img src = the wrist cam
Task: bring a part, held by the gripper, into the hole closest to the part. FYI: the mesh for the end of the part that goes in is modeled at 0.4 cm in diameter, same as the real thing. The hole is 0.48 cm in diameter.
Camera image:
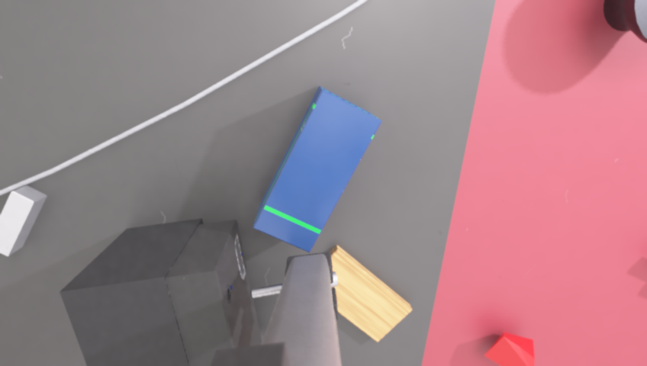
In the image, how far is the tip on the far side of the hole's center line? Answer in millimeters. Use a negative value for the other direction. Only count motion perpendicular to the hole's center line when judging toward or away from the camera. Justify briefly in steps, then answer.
Tip at [251, 293], hole at [228, 294]
Gap along the axis ≈ 8.0 mm
Pushed straight in, it lands at [232, 296]
Its miss has a component of 4.1 px away from the camera
Scale that way ≈ 0.57 px/mm
Offset = 4.1 / 0.57 = 7.2 mm
Answer: 7.2

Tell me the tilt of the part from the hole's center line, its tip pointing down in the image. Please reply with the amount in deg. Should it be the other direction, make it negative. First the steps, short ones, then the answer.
Tip at [251, 293]
30 mm back along its center line: [318, 281]
If it were straight, that would be at [318, 284]
The difference has a component of 2.5 px up in the image
At about 2.31 px/mm, that's 2.5 / 2.31 = 1.1 mm
Its back end leans asin(1.1 / 30) = 2° that way, so its tip points down in the image
Answer: 2

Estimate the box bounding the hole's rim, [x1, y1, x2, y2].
[227, 288, 230, 299]

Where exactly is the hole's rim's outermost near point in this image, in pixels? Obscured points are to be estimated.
[227, 294]

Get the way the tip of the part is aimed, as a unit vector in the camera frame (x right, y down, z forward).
[-0.98, 0.15, -0.10]

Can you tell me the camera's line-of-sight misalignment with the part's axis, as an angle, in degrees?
83

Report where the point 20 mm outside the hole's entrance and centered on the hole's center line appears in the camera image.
[275, 287]

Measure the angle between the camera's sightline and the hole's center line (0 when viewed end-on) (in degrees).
76
